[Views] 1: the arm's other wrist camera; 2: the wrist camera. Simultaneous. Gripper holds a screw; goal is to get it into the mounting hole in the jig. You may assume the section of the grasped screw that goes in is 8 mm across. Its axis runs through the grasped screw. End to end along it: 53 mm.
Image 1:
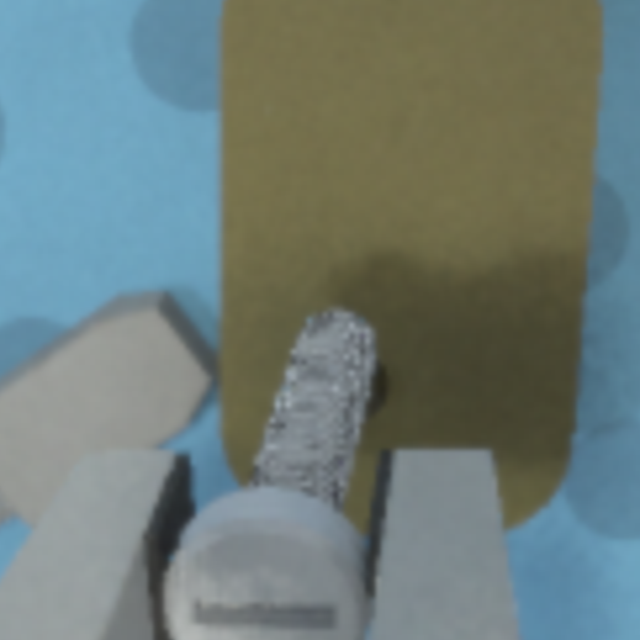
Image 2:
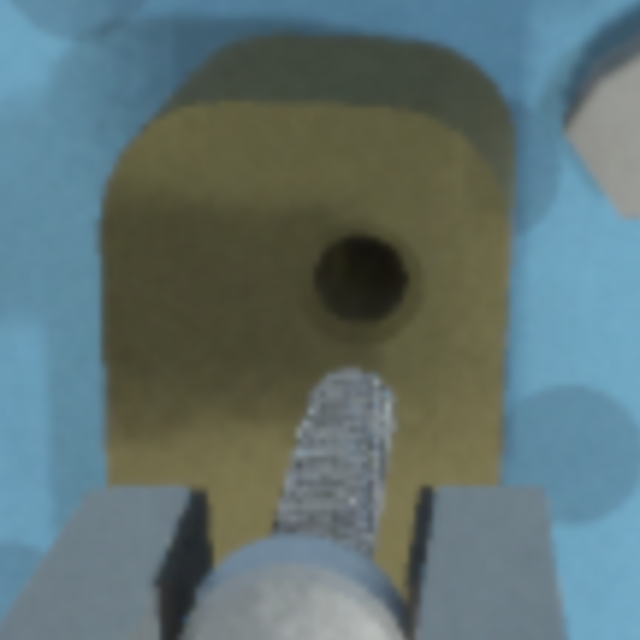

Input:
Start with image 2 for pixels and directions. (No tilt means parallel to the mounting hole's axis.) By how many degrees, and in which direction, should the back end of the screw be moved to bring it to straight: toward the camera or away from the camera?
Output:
2.1°, away from the camera
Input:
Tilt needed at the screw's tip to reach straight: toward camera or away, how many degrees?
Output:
Toward, 2.1°
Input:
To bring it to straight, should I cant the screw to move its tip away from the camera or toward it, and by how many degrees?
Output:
Tip toward the camera, 2.1°
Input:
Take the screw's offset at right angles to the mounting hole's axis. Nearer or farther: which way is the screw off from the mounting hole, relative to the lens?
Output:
Farther
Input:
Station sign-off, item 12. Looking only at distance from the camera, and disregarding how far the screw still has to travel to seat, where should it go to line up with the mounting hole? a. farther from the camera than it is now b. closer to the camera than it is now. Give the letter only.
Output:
b
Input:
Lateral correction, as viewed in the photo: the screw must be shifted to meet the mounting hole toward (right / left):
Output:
Left
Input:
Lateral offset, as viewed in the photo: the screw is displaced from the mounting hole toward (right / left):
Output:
Right
